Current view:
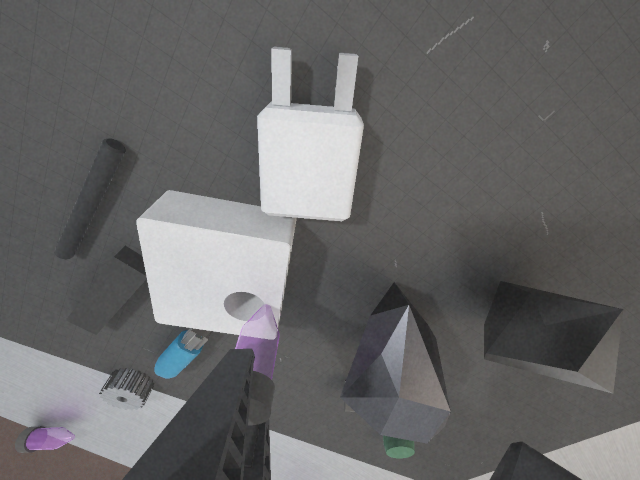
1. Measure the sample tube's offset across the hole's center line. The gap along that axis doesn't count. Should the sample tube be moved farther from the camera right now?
Yes
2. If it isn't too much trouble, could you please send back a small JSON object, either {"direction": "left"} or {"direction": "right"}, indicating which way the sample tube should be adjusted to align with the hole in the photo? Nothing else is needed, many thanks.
{"direction": "left"}
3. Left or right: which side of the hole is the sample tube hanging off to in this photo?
right
